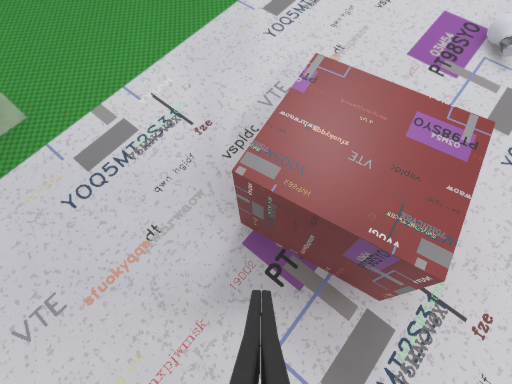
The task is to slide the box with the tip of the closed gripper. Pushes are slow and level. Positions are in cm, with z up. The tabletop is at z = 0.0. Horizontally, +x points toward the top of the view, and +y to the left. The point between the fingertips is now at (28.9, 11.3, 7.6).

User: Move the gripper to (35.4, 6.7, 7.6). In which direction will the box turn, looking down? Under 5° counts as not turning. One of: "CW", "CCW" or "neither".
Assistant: neither

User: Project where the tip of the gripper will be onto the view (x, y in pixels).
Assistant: (346, 180)

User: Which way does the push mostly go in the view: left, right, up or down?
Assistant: up

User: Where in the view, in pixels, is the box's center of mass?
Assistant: (348, 180)
